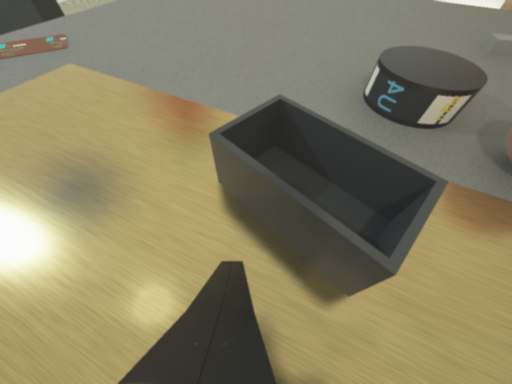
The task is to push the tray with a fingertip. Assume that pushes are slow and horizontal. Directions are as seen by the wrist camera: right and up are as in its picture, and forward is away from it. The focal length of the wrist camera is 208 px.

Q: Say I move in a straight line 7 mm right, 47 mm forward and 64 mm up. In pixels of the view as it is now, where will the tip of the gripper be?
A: (249, 154)

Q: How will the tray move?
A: It slides, and turns clockwise by about 25° (seen from above).

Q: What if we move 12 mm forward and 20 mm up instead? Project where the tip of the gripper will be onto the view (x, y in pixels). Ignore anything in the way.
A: (234, 222)

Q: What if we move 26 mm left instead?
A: (181, 264)
